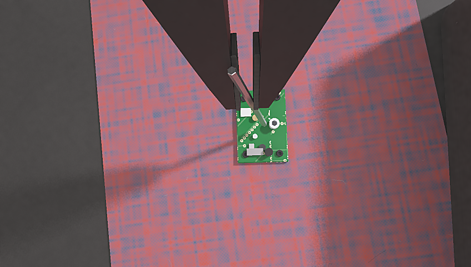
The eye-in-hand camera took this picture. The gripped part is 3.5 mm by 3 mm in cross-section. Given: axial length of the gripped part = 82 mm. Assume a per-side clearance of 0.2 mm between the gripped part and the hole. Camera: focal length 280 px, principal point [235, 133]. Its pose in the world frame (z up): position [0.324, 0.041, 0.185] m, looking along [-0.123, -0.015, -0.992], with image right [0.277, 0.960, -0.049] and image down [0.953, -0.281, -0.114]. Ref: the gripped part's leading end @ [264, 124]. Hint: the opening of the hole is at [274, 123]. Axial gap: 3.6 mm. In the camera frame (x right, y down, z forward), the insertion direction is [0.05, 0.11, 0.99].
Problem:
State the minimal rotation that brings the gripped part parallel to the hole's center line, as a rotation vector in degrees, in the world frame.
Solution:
[-9, 8, 0]

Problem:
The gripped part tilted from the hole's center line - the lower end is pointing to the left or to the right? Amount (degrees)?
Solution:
11 degrees right

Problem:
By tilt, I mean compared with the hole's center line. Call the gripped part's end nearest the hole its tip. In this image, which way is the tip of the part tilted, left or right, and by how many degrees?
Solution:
Right, 11 degrees

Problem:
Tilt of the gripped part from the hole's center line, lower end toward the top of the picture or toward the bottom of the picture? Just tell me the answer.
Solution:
down

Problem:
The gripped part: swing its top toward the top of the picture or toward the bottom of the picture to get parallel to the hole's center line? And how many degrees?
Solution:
5 degrees down

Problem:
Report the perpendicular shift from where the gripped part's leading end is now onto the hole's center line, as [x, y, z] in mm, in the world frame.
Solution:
[0.7, 6.6, 0.0]

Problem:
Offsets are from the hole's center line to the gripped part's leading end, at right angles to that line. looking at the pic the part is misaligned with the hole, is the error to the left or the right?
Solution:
to the left

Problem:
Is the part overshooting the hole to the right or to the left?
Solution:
left

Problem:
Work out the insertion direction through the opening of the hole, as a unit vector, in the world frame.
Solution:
[0.00, 0.00, -1.00]

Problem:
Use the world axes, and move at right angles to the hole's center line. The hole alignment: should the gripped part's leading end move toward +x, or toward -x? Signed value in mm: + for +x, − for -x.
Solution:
+0.7

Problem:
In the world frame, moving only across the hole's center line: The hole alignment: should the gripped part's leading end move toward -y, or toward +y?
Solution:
+y

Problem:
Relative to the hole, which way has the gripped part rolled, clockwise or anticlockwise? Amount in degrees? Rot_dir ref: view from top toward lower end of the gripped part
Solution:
Hard to tell from this view: probably between 20 degrees clockwise and 23 degrees anticlockwise. I'd look again from closer, or from another side.

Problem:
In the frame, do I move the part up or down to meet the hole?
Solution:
up

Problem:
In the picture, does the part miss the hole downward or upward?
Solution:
It misses downward in the picture.
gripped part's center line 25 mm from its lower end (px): [257, 113]
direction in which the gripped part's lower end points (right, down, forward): [0.24, 0.19, 0.95]
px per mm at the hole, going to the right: 1.6
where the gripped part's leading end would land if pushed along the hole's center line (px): [264, 125]
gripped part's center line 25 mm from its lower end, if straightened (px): [266, 117]
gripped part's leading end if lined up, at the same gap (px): [274, 122]
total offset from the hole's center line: 6.7 mm
